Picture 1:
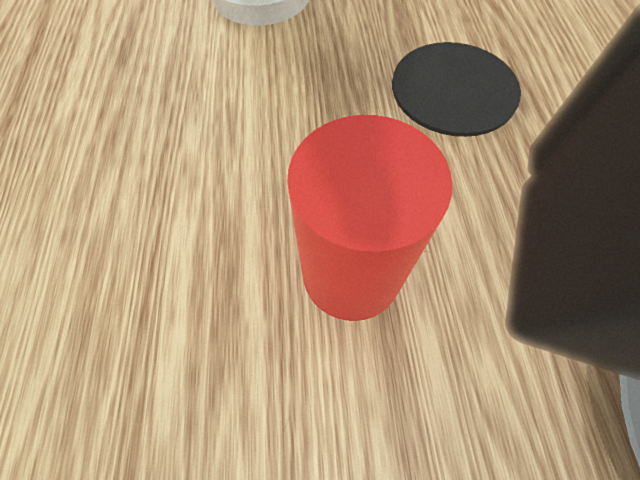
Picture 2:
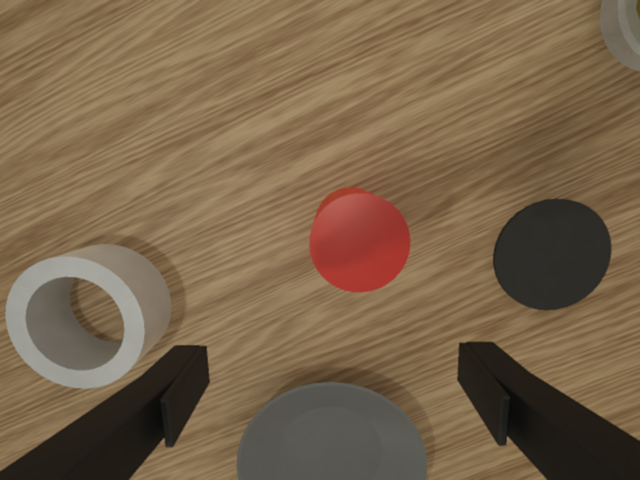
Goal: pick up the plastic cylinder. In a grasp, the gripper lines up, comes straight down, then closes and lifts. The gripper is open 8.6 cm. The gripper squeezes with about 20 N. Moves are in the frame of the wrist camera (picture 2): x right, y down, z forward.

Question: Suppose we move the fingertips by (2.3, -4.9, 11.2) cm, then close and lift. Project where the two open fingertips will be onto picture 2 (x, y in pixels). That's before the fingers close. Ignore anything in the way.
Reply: (295, 231) and (427, 229)

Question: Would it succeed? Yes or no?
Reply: Yes
